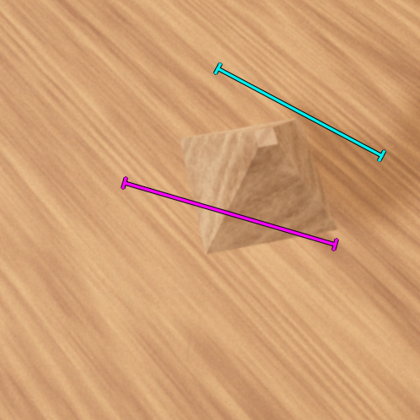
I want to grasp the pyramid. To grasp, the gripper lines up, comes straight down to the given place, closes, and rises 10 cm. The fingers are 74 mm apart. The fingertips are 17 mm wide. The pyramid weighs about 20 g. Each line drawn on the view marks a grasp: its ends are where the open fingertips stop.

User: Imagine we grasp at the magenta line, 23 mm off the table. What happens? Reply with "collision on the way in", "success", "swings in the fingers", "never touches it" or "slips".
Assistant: never touches it
